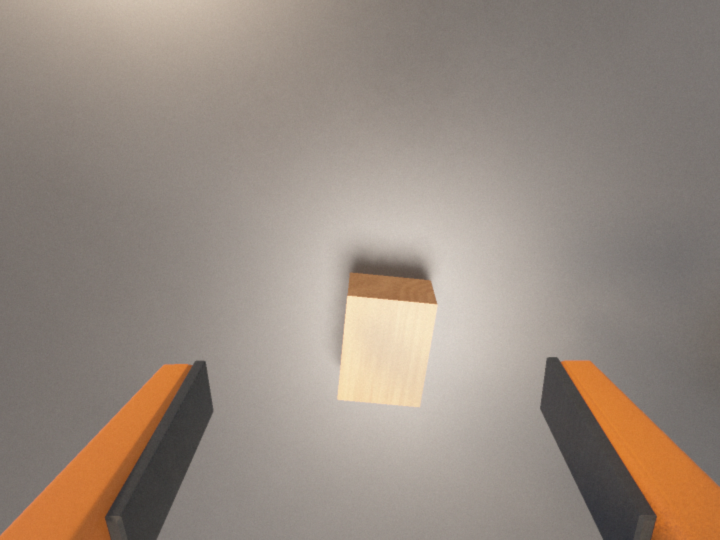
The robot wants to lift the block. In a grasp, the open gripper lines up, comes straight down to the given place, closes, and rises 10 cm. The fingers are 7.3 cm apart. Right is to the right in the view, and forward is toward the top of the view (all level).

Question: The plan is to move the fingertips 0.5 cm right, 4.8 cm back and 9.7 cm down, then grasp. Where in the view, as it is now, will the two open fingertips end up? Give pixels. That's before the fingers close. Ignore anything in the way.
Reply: [297, 347] and [468, 345]

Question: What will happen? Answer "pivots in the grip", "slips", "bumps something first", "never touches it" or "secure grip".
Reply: secure grip

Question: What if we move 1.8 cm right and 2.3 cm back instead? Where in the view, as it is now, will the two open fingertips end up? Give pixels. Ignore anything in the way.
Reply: [298, 468] and [608, 466]

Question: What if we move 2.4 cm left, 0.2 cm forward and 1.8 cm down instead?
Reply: [137, 334] and [426, 330]

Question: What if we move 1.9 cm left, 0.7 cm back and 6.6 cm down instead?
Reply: [213, 290] and [424, 287]

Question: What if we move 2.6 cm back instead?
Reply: [222, 475] and [528, 474]

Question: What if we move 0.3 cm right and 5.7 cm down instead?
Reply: [268, 282] and [495, 279]

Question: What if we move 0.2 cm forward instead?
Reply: [209, 377] and [543, 374]

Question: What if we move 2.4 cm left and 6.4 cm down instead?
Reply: [195, 274] and [412, 271]

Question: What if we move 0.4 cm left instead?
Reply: [192, 385] and [524, 382]
